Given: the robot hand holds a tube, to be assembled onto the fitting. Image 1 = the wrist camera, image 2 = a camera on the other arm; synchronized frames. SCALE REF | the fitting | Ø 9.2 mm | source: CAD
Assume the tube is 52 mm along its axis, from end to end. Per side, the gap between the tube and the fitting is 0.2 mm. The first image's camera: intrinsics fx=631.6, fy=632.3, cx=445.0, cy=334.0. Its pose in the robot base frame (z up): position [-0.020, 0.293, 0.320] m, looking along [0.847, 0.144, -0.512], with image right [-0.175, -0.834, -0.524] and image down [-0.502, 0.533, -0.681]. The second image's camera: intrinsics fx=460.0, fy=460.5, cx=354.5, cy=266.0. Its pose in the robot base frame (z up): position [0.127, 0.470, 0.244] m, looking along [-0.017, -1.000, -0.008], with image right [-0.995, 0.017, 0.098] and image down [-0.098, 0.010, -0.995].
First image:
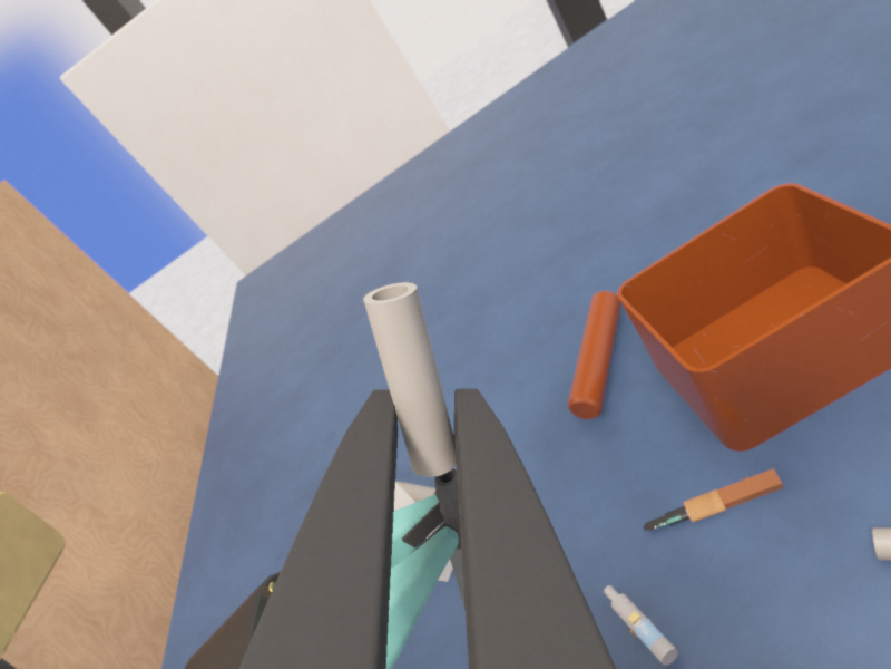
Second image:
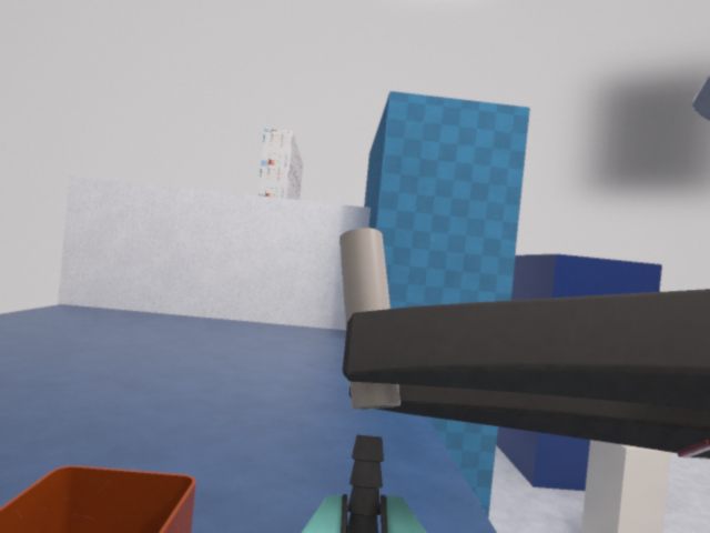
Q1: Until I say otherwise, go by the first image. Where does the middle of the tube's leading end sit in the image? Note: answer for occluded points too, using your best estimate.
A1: (435, 462)
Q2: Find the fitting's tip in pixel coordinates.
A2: (446, 476)
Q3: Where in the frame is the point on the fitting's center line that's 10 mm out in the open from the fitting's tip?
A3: (439, 452)
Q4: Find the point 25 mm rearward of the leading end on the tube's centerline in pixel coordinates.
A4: (415, 386)
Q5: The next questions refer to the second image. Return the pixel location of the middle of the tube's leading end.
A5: (376, 407)
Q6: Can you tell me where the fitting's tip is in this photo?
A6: (369, 435)
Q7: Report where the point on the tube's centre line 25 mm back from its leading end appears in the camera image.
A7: (368, 320)
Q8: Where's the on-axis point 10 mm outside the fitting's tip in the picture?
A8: (371, 398)
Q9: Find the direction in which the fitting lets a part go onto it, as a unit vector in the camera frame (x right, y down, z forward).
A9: [-0.09, 0.93, -0.35]
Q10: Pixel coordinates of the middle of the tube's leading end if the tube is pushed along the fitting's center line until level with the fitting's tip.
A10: (374, 436)
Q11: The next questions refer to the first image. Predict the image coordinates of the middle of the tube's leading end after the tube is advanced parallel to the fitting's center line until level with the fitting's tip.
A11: (441, 481)
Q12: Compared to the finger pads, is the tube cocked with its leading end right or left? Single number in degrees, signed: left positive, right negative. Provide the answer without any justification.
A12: -13
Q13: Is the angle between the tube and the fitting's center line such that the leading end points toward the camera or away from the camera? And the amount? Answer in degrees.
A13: 9° toward
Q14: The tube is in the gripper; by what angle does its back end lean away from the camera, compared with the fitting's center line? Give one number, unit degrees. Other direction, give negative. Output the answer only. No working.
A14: 9
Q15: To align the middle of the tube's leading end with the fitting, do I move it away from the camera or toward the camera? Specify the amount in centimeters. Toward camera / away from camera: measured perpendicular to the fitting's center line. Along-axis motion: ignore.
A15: 0.12 cm away
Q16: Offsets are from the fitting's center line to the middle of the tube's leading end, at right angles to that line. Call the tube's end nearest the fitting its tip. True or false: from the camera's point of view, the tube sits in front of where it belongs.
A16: True
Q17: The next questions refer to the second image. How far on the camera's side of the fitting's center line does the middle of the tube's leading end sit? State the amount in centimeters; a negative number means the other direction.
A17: 0.18
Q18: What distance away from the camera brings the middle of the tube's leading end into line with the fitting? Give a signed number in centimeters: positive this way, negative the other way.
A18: 0.18
